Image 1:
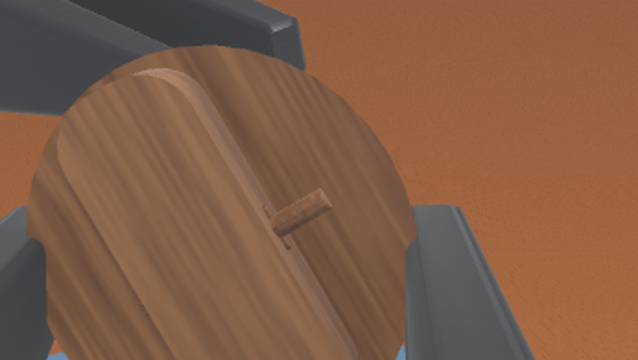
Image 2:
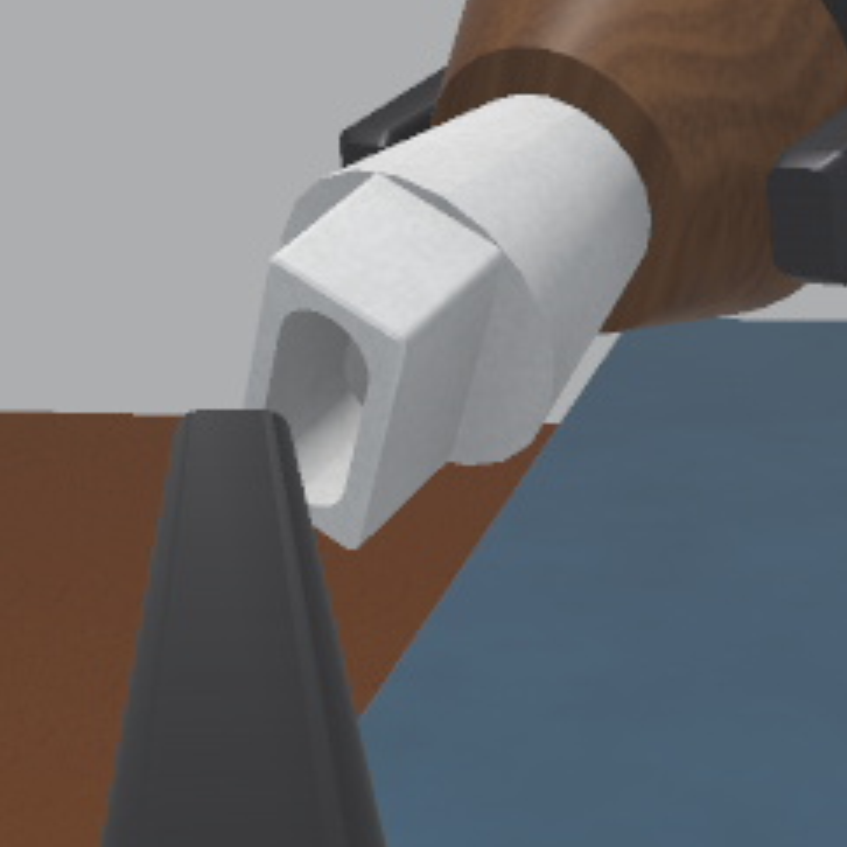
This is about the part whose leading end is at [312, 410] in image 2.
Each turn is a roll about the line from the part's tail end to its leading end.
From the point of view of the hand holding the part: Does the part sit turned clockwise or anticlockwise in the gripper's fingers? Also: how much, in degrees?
anticlockwise, 30.0 deg
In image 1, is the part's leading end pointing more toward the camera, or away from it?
away
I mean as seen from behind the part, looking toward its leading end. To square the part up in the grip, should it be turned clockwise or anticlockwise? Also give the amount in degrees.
clockwise, 30.0 deg
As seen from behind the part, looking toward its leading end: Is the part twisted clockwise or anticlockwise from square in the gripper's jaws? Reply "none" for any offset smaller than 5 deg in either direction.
anticlockwise
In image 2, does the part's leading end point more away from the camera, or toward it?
toward
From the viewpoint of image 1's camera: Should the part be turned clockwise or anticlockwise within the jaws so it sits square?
clockwise
